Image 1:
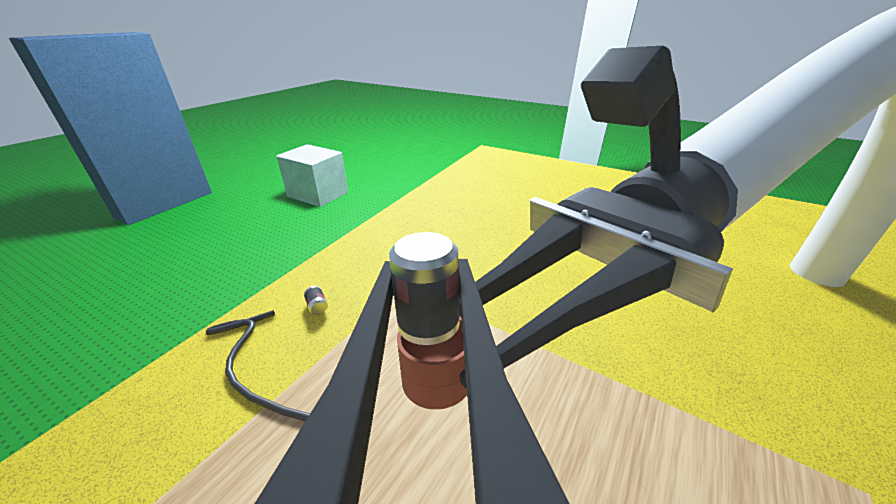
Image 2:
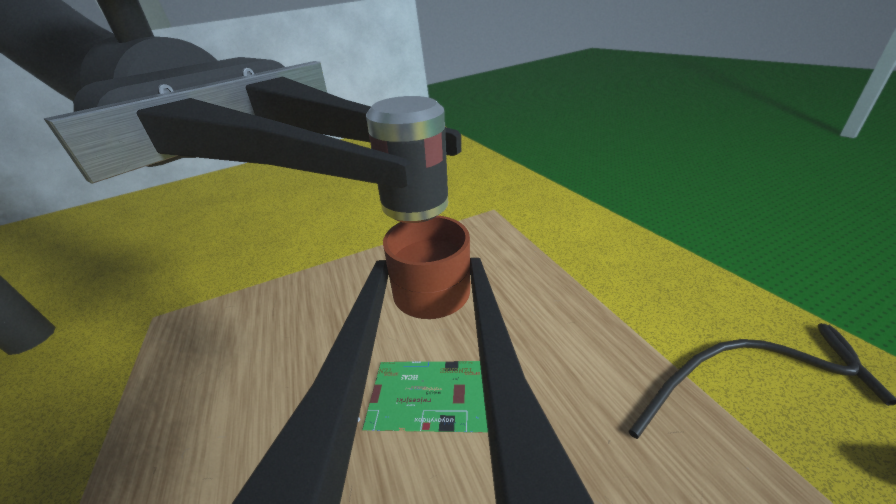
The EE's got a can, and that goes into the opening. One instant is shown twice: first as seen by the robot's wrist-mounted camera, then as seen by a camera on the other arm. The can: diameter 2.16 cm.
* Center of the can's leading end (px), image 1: (428, 326)
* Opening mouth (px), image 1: (435, 335)
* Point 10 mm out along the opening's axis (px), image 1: (434, 314)
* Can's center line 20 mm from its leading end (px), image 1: (425, 280)
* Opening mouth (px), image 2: (426, 237)
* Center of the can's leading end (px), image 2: (415, 208)
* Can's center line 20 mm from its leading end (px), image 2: (409, 149)
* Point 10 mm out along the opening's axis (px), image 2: (423, 211)
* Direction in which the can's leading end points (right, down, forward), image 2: [0.04, 0.80, 0.60]
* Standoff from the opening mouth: 8.6 mm
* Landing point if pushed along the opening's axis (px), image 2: (418, 230)
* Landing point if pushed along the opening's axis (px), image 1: (429, 344)
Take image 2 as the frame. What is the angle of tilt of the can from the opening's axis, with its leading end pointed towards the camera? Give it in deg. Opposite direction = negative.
0.5
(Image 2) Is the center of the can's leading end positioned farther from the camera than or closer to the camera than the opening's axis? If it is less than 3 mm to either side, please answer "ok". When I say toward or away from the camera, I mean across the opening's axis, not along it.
Farther
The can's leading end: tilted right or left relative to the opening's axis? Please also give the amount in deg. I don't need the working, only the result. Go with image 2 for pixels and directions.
0.4° left
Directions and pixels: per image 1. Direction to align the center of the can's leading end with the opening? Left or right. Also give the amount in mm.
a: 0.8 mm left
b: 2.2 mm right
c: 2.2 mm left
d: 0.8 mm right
b
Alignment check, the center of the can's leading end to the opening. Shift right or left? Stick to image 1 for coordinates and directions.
Right
